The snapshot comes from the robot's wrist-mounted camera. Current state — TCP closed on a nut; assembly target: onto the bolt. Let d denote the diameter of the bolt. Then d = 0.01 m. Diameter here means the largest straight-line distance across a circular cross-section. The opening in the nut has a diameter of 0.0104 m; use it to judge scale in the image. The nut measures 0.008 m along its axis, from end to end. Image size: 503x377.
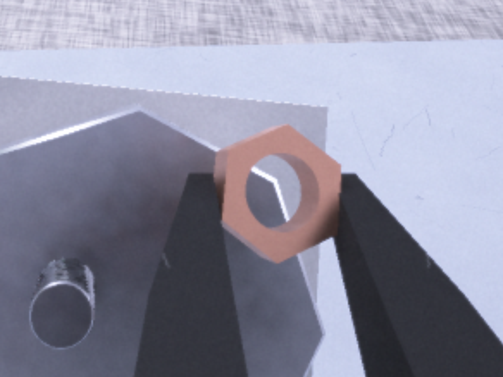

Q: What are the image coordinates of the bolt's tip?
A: (61, 315)
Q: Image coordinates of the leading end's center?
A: (266, 190)
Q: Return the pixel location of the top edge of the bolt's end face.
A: (61, 281)
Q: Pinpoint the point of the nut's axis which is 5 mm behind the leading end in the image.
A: (275, 191)
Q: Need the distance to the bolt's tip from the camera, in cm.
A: 13.5 cm
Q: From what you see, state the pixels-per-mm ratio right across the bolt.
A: 6.8
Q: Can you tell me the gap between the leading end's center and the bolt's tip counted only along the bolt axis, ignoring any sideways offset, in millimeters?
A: 5.3 mm
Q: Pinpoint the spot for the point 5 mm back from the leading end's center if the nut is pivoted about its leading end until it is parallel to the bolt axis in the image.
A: (273, 195)
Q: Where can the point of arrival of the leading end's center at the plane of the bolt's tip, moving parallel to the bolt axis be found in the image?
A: (259, 185)
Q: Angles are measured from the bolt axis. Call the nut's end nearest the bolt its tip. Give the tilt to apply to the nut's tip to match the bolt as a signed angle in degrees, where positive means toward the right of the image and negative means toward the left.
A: +4°
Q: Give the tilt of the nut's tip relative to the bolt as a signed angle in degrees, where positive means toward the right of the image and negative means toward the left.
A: -4°
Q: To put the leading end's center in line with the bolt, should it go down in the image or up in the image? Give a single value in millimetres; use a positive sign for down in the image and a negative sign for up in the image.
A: +18.6
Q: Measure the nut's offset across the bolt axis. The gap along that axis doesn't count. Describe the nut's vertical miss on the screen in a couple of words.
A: Too far up
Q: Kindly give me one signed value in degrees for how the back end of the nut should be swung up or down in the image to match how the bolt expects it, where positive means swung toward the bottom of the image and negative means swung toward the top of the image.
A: +6°
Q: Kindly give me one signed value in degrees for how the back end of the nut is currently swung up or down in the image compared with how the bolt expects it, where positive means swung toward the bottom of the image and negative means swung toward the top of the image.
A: -6°
